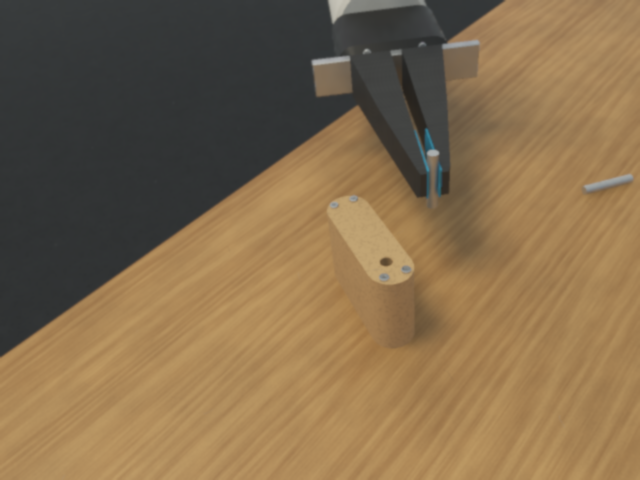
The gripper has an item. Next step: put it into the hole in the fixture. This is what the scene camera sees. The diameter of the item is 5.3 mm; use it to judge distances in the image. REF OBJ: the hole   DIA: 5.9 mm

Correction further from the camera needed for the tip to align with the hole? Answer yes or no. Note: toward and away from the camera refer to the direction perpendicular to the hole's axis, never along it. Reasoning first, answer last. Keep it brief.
Tip at [431, 205], hole at [386, 261]
Gap along the axis ≈ 1.2 mm
Pushed straight in, it lands at [431, 207]
Its miss has a component of 53.7 px further from the camera
Scale that way ≈ 1.38 px/mm
Offset = 53.7 / 1.38 = 38.9 mm
=> No
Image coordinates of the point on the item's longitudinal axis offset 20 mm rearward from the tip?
[432, 172]
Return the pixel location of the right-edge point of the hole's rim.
[392, 261]
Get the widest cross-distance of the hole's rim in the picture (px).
13 px
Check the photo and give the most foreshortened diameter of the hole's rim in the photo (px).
9 px
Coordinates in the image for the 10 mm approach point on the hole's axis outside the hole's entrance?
[385, 245]
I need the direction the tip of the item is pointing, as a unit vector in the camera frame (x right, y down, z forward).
[0.10, 0.74, 0.66]
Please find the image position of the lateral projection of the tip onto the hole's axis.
[386, 259]
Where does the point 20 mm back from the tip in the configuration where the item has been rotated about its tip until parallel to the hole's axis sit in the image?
[432, 172]
